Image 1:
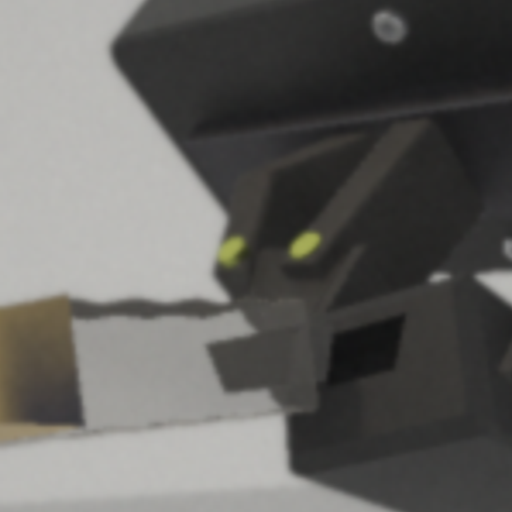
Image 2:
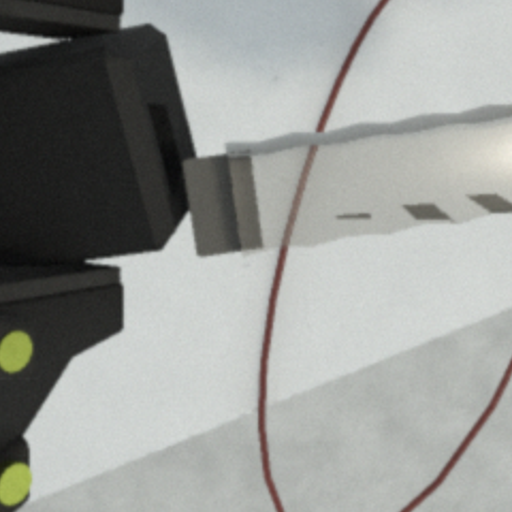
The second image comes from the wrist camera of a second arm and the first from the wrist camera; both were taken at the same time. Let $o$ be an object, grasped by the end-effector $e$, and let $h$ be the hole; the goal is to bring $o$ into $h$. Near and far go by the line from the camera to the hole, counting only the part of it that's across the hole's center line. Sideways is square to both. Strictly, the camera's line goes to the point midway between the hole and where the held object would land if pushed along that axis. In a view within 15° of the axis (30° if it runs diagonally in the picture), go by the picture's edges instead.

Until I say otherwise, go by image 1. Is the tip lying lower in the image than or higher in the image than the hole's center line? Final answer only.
lower
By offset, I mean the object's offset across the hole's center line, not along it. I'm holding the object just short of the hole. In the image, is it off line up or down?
down
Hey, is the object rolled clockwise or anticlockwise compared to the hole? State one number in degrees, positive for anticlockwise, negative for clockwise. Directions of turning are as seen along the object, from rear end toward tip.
-6
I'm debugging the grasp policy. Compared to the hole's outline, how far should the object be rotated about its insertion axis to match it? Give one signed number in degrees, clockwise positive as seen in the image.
-6°
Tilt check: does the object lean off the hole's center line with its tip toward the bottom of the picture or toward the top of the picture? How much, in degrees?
up, 16°
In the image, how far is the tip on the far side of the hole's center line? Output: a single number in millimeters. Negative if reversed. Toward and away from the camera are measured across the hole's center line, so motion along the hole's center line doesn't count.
7.2
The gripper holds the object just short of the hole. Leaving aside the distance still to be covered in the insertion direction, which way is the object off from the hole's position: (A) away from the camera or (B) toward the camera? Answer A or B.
A
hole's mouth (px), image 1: (358, 352)
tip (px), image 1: (293, 359)
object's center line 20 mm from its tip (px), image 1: (191, 365)
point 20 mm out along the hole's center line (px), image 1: (267, 303)
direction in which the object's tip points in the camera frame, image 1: [0.62, -0.06, 0.78]
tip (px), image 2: (189, 203)
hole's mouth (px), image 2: (167, 144)
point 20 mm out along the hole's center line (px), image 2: (314, 120)
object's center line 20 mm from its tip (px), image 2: (336, 181)
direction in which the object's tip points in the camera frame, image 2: [-0.99, 0.14, -0.08]
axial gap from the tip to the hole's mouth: 1.2 mm
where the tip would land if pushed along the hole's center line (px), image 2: (180, 205)
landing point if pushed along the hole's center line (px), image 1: (299, 362)
